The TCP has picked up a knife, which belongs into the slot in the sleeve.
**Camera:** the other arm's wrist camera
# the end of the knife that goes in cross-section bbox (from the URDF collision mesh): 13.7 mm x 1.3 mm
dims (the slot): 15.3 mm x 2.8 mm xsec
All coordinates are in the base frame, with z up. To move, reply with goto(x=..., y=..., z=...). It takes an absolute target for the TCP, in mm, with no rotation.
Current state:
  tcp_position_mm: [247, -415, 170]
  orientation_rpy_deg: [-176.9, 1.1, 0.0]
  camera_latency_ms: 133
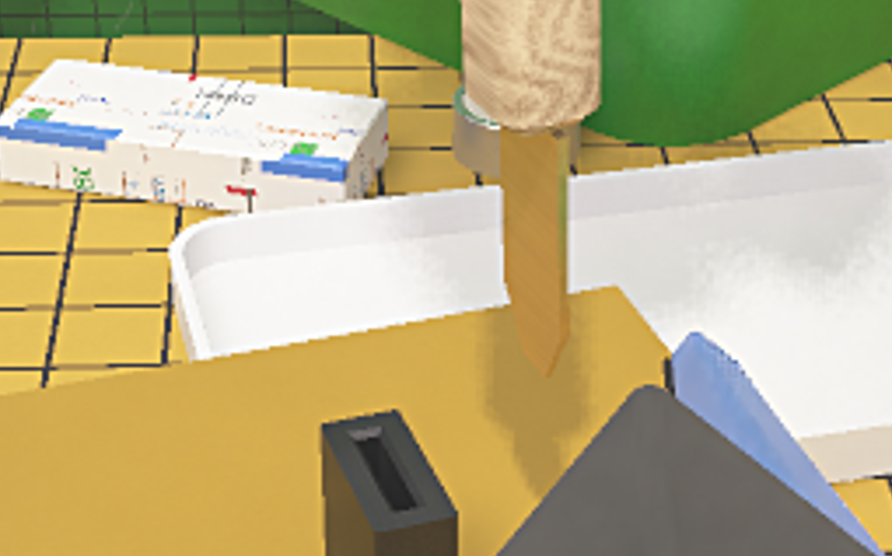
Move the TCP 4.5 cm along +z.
goto(x=247, y=-415, z=215)

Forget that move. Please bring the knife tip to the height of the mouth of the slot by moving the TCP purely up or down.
goto(x=247, y=-415, z=159)
